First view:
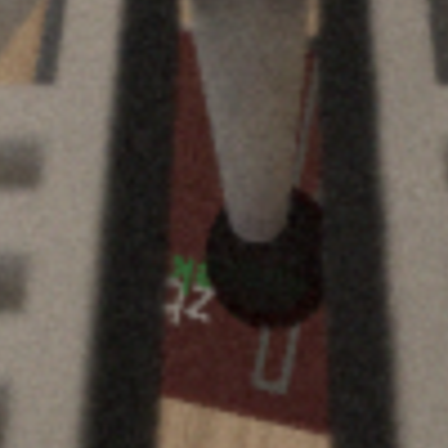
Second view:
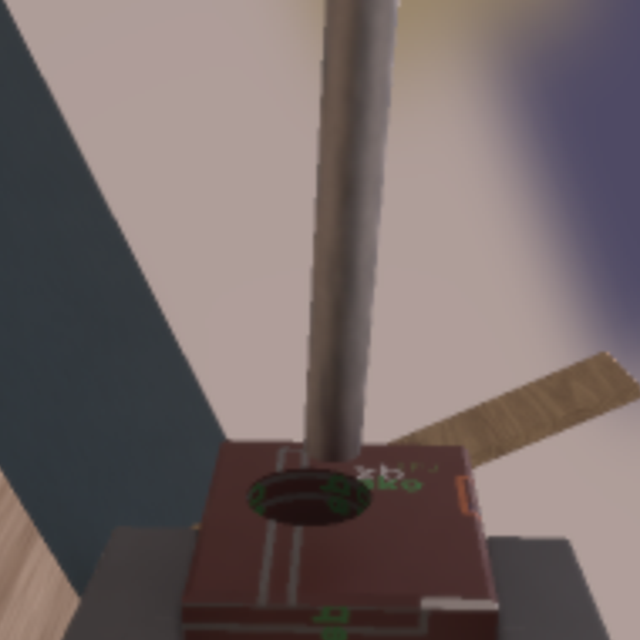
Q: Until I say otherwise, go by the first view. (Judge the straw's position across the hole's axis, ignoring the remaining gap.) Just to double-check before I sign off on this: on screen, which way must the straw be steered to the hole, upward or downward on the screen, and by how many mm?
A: Downward, 3.9 mm

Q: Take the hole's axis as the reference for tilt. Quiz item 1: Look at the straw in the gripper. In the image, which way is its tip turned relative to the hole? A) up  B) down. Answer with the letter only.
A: B

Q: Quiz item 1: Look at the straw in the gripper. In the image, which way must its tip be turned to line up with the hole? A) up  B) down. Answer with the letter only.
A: A

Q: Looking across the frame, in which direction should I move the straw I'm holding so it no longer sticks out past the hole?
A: To the right.

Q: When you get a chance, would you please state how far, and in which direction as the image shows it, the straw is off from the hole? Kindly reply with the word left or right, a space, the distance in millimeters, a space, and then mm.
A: left 1.5 mm

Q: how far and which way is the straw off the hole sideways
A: 1.5 mm left
